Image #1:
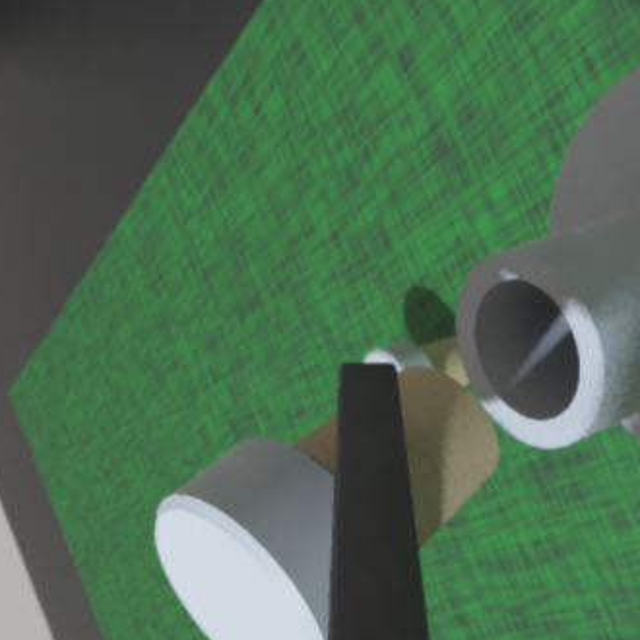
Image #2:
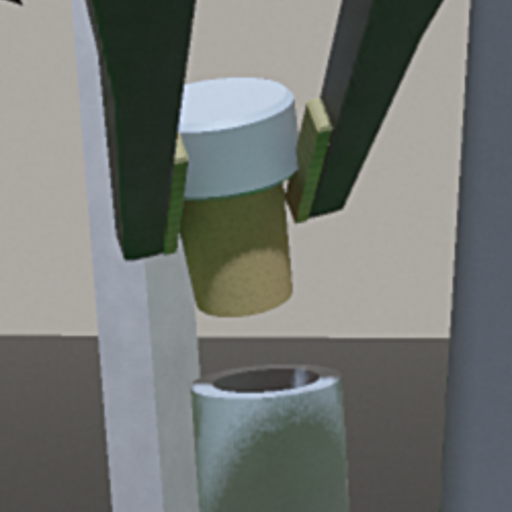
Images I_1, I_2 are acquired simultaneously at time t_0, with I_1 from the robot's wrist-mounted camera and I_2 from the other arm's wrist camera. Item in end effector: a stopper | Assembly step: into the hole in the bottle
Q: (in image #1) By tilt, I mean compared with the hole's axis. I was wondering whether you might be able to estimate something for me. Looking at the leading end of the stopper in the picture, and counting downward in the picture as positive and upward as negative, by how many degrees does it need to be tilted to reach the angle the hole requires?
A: +15°
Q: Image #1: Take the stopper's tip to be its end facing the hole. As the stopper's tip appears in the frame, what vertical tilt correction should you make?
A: Tip tilted down
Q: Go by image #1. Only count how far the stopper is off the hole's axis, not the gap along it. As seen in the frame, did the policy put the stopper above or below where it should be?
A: Below
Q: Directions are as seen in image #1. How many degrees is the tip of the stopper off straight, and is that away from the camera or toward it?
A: 2°, away from the camera
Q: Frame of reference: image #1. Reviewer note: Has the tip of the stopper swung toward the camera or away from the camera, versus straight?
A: The tip has swung 2° away from the camera.
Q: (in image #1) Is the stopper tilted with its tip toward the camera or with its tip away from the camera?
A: It's tilted 2° with its tip away from the camera.
